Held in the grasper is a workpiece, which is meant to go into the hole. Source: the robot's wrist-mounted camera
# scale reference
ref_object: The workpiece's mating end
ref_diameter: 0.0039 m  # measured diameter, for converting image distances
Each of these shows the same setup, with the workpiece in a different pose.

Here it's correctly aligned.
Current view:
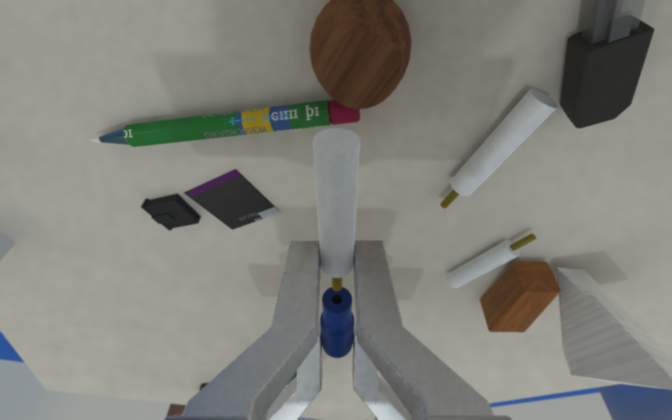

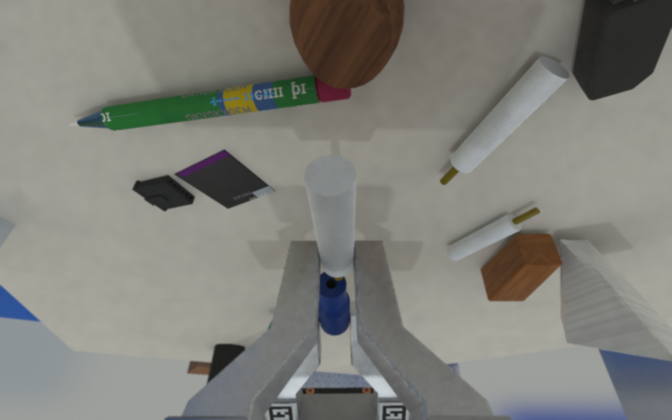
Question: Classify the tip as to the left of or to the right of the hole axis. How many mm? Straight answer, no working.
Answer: right, 3 mm

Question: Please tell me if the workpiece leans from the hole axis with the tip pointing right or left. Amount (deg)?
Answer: right, 1°

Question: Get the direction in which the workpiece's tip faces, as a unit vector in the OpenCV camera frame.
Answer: [0.04, 0.53, 0.85]

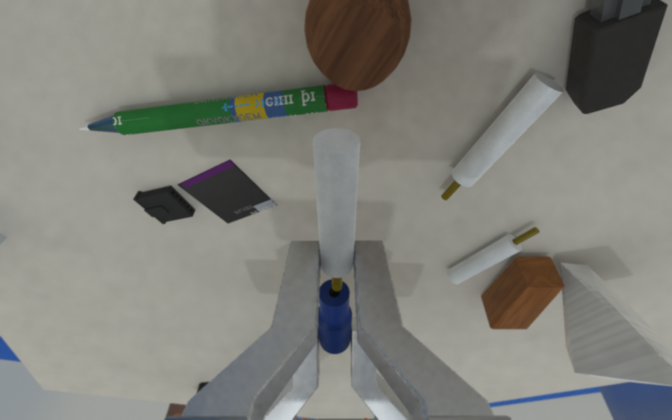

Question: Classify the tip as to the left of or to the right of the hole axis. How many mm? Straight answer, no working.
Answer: right, 1 mm

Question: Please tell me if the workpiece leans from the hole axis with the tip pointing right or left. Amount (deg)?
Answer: 0°

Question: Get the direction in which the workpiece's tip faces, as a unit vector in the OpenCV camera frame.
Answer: [0.00, 0.72, 0.69]

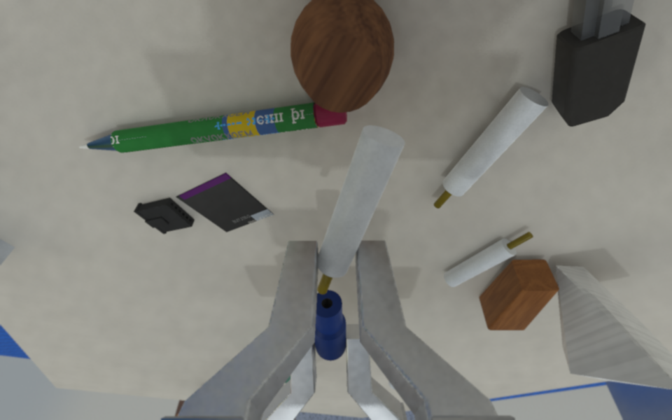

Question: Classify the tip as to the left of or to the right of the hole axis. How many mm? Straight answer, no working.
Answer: left, 1 mm

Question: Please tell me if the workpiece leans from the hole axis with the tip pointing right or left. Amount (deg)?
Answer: left, 18°

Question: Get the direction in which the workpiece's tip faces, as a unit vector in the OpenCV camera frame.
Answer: [-0.27, 0.77, 0.58]

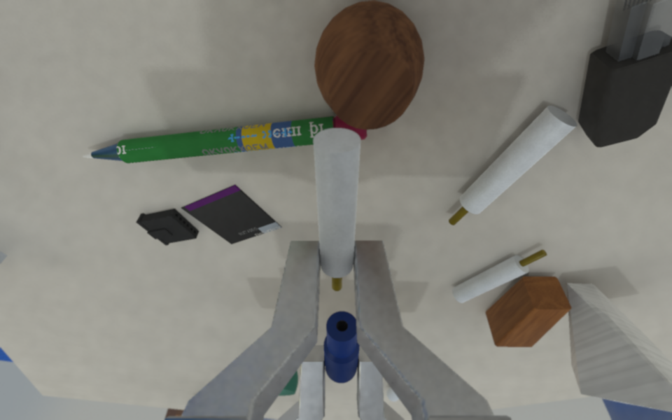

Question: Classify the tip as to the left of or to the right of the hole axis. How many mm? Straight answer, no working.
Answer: left, 2 mm

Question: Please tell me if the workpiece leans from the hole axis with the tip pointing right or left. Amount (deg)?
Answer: 0°

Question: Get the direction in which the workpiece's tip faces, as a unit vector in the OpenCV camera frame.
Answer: [0.00, 0.72, 0.69]

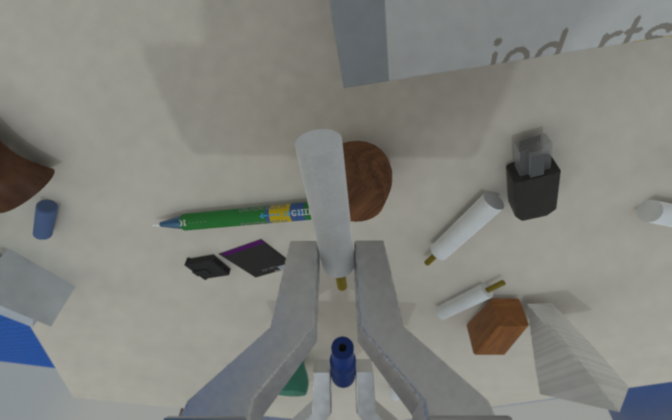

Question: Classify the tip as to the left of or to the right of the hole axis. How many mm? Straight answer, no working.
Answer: right, 1 mm

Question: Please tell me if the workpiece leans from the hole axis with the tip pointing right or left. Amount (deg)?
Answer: right, 5°

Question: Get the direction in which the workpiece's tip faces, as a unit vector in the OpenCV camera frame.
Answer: [0.10, 0.72, 0.69]

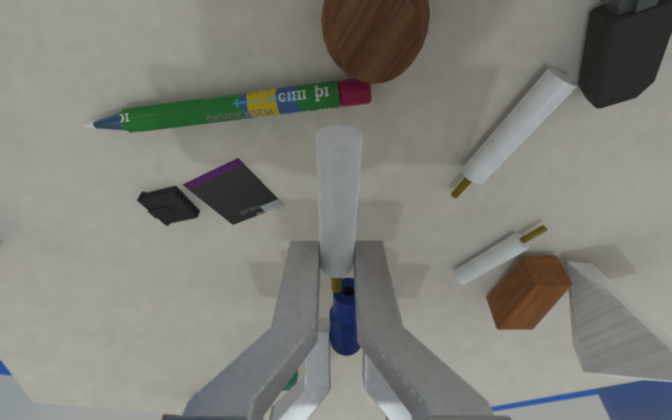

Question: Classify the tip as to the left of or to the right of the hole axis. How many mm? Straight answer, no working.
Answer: left, 5 mm

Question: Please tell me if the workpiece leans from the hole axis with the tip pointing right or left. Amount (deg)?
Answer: 0°

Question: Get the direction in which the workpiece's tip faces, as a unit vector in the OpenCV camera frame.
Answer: [-0.01, 0.76, 0.65]

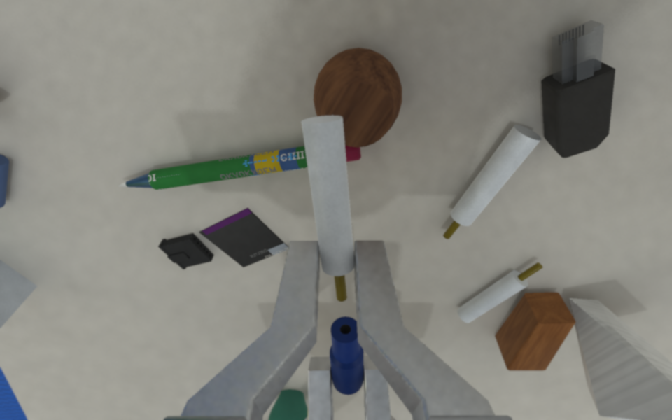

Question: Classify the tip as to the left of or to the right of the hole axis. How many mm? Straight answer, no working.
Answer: left, 1 mm

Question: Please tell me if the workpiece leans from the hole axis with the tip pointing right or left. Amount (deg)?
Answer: right, 3°

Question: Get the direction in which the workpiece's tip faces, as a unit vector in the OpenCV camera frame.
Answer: [0.09, 0.89, 0.44]
